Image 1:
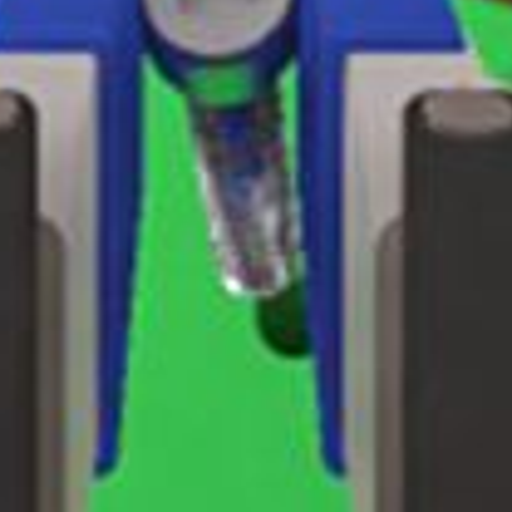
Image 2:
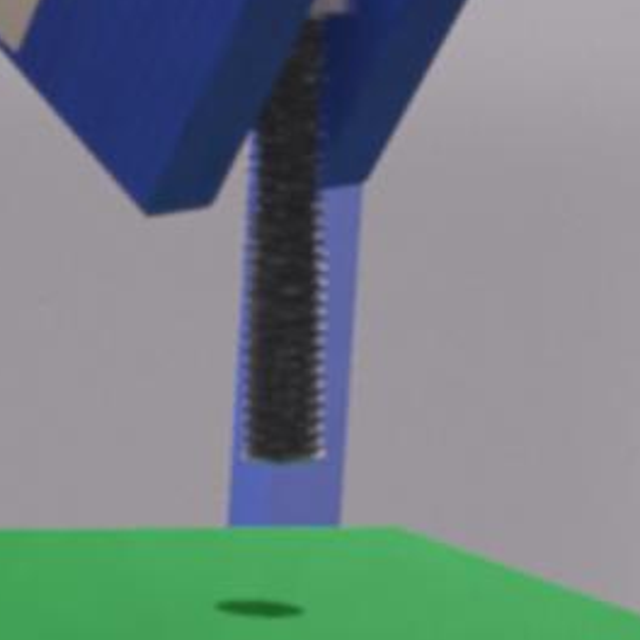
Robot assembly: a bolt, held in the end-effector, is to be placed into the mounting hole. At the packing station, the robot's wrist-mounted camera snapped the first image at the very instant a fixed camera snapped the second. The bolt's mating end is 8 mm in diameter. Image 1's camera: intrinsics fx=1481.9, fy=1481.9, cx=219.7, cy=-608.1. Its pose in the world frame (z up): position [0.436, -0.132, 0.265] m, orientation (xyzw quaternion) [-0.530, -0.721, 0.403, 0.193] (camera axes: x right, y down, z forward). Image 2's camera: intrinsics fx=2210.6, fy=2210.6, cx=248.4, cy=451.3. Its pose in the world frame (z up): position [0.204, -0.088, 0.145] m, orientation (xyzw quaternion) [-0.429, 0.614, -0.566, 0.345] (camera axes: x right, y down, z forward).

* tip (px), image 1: (257, 253)
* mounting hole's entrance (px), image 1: (295, 312)
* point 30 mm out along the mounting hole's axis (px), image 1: (254, 167)
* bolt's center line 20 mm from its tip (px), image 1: (241, 149)
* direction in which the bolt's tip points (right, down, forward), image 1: [0.08, 0.79, 0.61]
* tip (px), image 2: (282, 457)
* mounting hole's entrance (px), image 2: (259, 608)
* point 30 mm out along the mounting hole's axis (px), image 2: (280, 280)
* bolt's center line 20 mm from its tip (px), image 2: (285, 238)
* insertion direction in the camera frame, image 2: [-0.06, 0.99, 0.12]
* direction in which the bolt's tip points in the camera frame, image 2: [-0.01, 0.99, 0.17]
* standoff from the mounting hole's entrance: 1.4 cm
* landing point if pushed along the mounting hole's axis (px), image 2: (272, 606)
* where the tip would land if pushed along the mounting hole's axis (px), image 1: (276, 314)
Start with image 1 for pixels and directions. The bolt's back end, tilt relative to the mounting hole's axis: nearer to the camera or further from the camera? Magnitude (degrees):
1.2° nearer
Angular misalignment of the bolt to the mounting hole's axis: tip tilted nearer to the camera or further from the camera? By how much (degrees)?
1.2° further
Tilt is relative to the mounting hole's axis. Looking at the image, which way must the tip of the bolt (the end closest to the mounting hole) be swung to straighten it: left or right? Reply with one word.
right
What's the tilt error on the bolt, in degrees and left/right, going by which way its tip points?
3.8° left
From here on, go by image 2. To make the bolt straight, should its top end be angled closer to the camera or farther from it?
It should be angled farther from the camera.
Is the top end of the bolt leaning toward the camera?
Yes
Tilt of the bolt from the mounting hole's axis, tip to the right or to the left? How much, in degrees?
2.9° right
